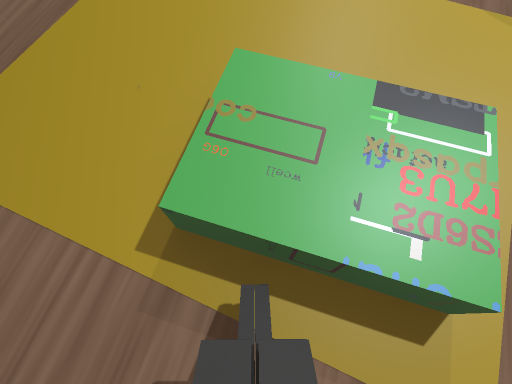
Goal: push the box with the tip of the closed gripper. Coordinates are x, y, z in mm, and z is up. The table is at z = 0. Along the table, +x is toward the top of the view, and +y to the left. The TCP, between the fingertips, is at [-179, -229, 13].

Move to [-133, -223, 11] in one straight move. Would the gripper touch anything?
Yes

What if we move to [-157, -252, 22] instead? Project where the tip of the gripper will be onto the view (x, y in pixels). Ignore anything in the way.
[308, 236]
